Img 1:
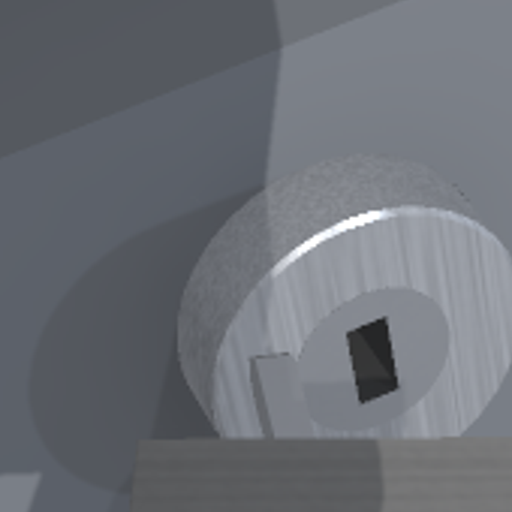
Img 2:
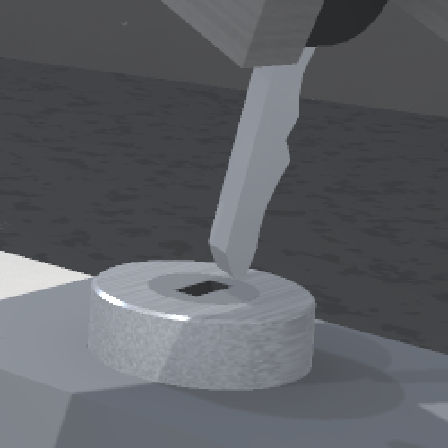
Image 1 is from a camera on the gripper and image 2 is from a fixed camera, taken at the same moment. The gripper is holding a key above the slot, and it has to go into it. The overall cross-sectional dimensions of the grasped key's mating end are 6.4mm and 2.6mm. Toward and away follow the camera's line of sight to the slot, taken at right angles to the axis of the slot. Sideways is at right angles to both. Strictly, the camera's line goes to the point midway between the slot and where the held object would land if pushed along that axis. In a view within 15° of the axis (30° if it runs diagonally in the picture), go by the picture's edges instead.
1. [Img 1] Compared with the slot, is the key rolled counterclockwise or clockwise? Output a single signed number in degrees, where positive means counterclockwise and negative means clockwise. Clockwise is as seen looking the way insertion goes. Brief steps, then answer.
Across its leading end, its midline runs from (249, 368) to (286, 363)
Matched to the slot, that would run from (249, 370) to (286, 361)
So it's rolled about 9° clockwise
So: -9

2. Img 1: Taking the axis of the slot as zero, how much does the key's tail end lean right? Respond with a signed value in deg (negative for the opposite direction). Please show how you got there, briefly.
Leading end at (268, 366)
10 mm back along its center line: (292, 463)
If it were straight, that would be at (325, 454)
The difference has a component of 31.5 px left
At about 15.38 px/mm, that's 31.5 / 15.38 = 2.0 mm
Its tail end leans asin(2.0 / 10) = 12° that way, so its leading end points right
So: -12

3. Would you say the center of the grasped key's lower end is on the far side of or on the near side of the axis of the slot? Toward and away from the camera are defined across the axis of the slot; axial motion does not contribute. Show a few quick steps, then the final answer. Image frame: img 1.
Img 1: leading end at (268, 366), slot at (372, 361)
Img 2: leading end at (231, 270), slot at (203, 288)
Let g be the gap along the axis, d the offset away from img 1's camera, and s the offset to the right in img 1
s ≈ -6.3 mm
In img 1 it looks -3.9 mm out along the axis: 0.69 g + 0.72 d + 0.02 s = -3.9
In img 2 it looks 2.1 mm out along the axis: 0.97 g + 0.24 d + 0.08 s = 2.1
Solving: g = 5.2 mm, d = -10.2 mm
So: near side
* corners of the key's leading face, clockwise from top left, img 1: (249, 357), (286, 352), (286, 374), (249, 379)
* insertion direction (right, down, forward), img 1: [-0.39, -0.70, 0.60]
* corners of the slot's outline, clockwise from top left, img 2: (172, 290), (210, 280), (233, 286), (196, 296)
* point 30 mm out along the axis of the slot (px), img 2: (222, 20)
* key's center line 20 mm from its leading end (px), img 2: (278, 93)
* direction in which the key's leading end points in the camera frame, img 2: [-0.21, 0.95, 0.24]
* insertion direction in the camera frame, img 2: [-0.06, 0.99, 0.09]
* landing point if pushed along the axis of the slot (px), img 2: (227, 319)
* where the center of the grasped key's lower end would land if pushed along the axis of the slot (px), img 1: (240, 322)
